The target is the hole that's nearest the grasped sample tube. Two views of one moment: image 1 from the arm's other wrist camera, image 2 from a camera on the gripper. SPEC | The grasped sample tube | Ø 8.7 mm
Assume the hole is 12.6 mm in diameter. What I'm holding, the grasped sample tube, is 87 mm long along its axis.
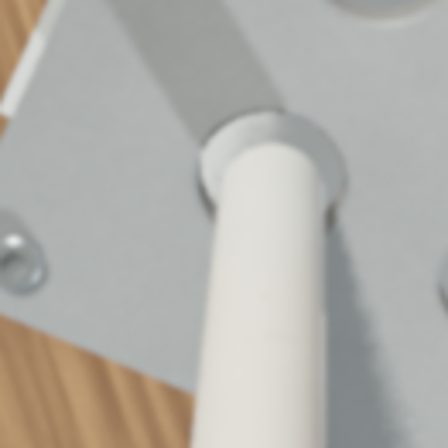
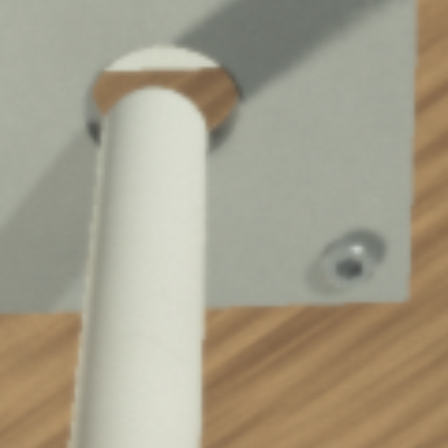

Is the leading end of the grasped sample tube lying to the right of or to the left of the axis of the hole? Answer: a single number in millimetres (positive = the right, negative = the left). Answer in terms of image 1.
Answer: 0
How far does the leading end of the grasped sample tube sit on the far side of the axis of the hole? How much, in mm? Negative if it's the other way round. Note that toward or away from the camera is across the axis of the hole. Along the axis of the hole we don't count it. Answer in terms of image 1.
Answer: -1
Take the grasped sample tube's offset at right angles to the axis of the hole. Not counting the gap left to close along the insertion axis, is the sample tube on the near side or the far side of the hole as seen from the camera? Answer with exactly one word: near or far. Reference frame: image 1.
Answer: near
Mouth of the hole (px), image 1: [269, 183]
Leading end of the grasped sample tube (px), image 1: [272, 187]
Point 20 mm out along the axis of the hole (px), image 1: [248, 303]
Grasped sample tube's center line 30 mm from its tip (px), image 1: [261, 388]
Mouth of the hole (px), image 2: [164, 111]
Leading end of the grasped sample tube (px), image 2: [154, 126]
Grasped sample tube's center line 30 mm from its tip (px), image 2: [139, 381]
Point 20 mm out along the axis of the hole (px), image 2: [160, 276]
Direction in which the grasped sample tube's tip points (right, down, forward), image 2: [0.00, -0.47, 0.88]
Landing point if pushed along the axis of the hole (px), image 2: [155, 111]
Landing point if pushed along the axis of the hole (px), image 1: [273, 175]
